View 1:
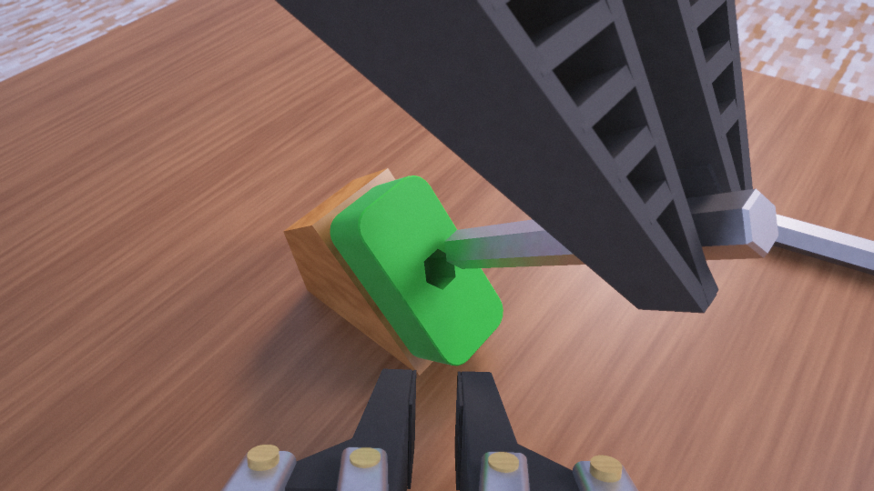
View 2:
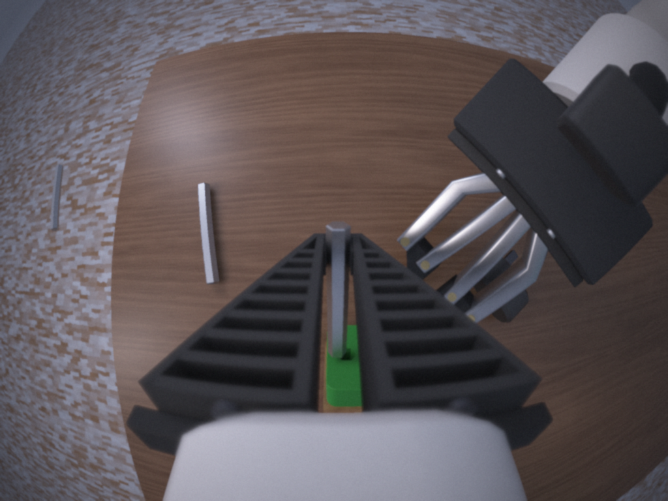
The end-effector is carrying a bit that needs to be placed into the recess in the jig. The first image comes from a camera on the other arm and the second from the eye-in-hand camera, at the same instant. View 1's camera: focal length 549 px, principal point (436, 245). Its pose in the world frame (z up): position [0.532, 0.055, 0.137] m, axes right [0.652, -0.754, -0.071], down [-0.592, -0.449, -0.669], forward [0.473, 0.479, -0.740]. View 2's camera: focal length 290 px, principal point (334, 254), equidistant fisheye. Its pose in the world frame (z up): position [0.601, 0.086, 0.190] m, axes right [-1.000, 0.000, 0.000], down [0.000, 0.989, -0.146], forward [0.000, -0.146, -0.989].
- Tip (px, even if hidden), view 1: (458, 249)
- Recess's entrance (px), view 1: (440, 269)
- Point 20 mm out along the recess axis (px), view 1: (490, 268)
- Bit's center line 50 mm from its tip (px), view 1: (625, 235)
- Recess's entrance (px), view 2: (346, 354)
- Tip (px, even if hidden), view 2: (337, 352)
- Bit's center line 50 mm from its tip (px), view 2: (337, 274)
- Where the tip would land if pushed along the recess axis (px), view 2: (337, 357)
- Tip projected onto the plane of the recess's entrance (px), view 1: (448, 250)
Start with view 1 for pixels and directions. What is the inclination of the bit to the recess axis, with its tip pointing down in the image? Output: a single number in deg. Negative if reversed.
1
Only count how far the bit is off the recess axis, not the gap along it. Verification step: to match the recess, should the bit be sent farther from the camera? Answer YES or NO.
NO
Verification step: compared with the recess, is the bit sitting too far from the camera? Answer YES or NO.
YES
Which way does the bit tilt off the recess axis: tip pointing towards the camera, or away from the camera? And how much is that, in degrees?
0°
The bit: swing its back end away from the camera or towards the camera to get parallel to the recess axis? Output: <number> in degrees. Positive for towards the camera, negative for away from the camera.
0
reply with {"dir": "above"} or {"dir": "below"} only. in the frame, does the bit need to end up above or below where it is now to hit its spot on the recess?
{"dir": "below"}
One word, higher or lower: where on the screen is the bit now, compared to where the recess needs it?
higher
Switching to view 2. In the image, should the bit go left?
No
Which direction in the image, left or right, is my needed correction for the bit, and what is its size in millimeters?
Right, 5 mm
